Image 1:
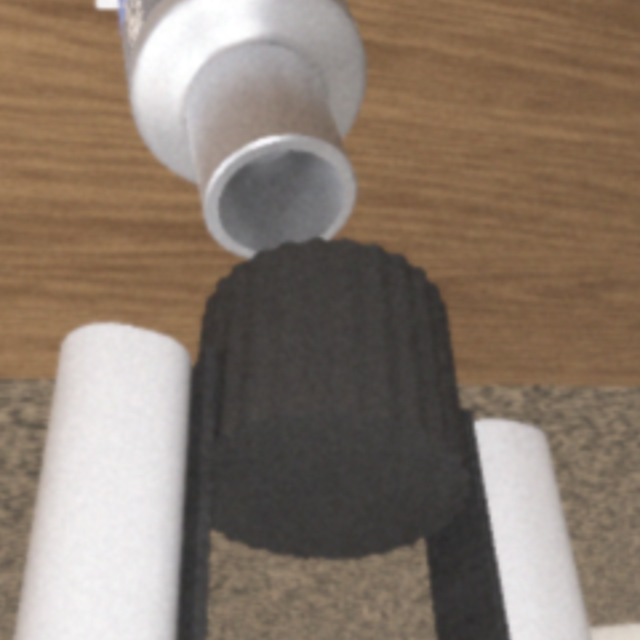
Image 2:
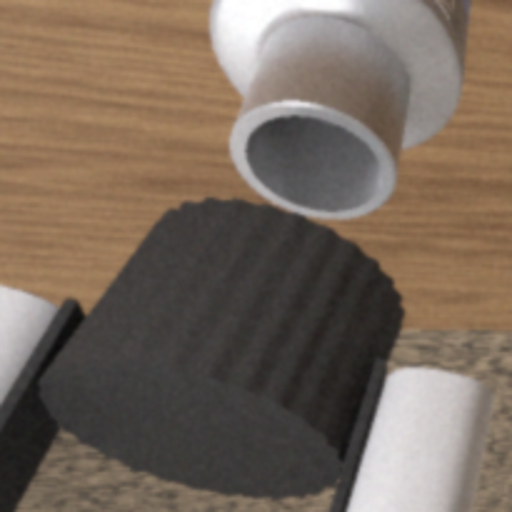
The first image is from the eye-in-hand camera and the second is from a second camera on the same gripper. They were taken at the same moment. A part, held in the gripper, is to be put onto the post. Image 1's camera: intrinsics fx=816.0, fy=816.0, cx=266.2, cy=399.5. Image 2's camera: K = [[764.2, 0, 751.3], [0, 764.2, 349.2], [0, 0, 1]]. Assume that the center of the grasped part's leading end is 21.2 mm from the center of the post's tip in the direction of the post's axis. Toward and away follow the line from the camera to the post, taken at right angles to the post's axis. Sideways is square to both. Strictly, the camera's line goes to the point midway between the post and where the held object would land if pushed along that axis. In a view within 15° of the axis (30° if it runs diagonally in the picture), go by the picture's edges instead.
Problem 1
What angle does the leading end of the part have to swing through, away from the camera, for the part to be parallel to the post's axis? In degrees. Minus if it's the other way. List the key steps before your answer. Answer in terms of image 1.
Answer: Leading end at (323, 330)
10 mm back along its center line: (324, 408)
If it were straight, that would be at (345, 407)
The difference has a component of 3.3 px toward the camera
At about 5.95 px/mm, that's 3.3 / 5.95 = 0.6 mm
Its tail end leans asin(0.6 / 10) = 3° that way, so its leading end points away from the camera
Final answer: -3
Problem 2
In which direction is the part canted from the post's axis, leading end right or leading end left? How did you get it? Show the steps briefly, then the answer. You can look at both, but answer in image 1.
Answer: Leading end at (323, 330)
10 mm back along its center line: (324, 408)
If it were straight, that would be at (345, 407)
The difference has a component of 20.3 px left
At about 10.47 px/mm, that's 20.3 / 10.47 = 1.9 mm
Its tail end leans asin(1.9 / 10) = 11° that way, so its leading end points right
Final answer: right
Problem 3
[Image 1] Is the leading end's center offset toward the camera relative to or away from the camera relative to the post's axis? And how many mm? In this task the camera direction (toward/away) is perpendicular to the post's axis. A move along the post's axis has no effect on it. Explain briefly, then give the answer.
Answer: Image 1: leading end at (323, 330), post at (281, 204)
Image 2: leading end at (285, 284), post at (315, 166)
Let g be the gap along the axis, d the offset away from image 1's camera, and s the offset to the right in image 1
s ≈ 0.7 mm
In image 1 it looks 13.4 mm out along the axis: 0.65 g + 0.76 d = 13.4
In image 2 it looks 0.0 mm across the axis (right is positive): 0.73 d + 0.69 s = 0.0
Solving: g = 21.4 mm, d = -0.7 mm
Final answer: toward, 0.7 mm
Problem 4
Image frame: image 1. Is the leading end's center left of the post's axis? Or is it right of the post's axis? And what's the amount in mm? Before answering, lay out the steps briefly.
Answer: Leading end at (323, 330), post at (281, 204)
Gap along the axis ≈ 21.2 mm
Pushed straight on, it lands at (286, 198)
Its miss has a component of 5.9 px right
Scale that way ≈ 8.44 px/mm
Offset = 5.9 / 8.44 = 0.7 mm
Final answer: right, 0.7 mm
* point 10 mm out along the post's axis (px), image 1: (297, 261)
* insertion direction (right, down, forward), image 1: [-0.17, -0.79, 0.59]
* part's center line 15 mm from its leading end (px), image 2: (223, 397)
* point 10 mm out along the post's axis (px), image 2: (301, 220)
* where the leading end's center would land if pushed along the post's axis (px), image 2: (317, 161)
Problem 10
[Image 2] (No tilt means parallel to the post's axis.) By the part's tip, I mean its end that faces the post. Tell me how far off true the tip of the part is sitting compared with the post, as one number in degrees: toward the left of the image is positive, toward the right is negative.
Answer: -10°
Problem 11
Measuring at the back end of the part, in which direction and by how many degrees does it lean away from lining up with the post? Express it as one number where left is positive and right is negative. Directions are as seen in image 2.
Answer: +10°
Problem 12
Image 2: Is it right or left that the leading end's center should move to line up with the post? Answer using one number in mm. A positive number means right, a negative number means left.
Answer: 0.0
